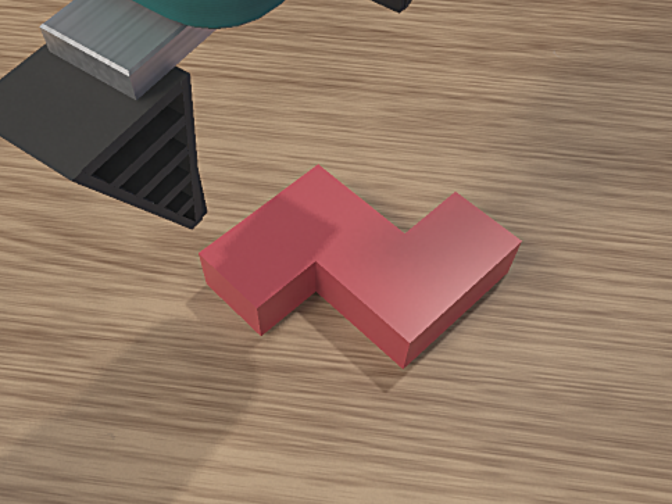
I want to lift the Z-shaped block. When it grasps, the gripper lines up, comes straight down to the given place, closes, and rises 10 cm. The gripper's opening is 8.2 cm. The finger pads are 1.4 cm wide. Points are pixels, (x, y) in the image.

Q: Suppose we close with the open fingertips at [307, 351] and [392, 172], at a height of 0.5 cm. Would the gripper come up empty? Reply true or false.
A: false
